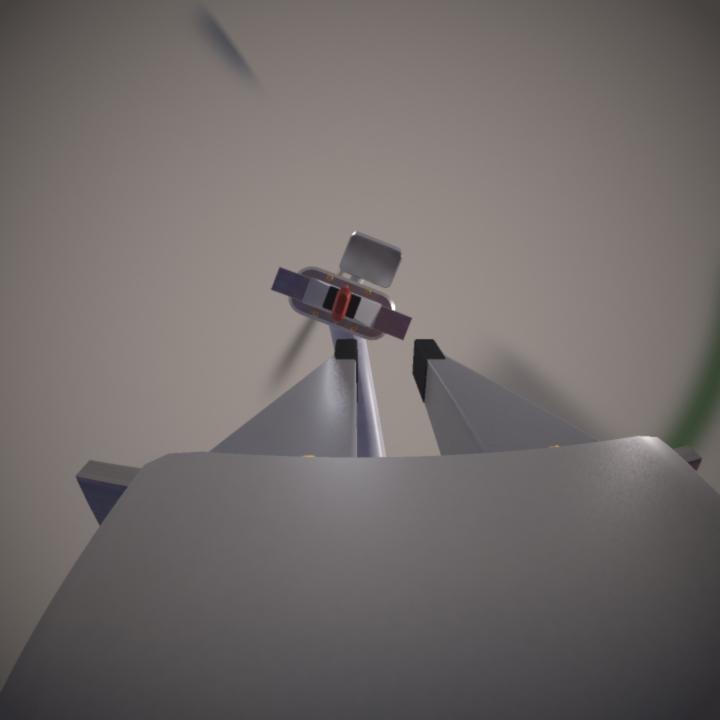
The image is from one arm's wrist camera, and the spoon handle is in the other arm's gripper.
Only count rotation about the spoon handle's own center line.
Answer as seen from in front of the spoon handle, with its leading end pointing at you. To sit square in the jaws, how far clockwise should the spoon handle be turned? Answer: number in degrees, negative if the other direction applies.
4
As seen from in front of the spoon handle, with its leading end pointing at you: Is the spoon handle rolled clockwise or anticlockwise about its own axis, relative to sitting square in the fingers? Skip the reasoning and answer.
anticlockwise
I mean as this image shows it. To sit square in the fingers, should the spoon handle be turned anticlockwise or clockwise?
clockwise
